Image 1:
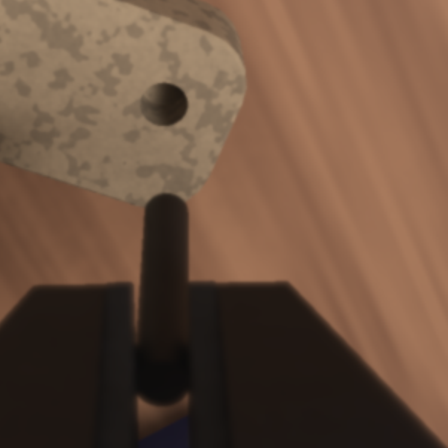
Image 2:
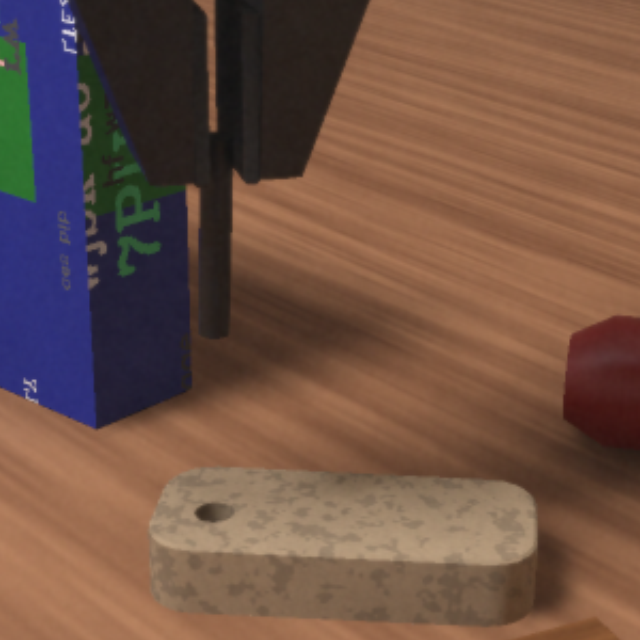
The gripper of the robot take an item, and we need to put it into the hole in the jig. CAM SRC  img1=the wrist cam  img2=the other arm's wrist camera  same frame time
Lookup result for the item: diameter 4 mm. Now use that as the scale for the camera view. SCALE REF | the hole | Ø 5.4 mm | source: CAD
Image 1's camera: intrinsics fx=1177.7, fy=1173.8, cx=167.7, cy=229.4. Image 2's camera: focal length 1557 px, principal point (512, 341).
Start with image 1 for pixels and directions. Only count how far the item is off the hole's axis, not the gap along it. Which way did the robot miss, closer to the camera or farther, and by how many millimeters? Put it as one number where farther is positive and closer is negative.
-1.9 mm
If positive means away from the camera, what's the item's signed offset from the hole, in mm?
-1.9 mm
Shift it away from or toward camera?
Away
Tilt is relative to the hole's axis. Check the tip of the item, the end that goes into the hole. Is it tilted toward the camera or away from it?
Away from it
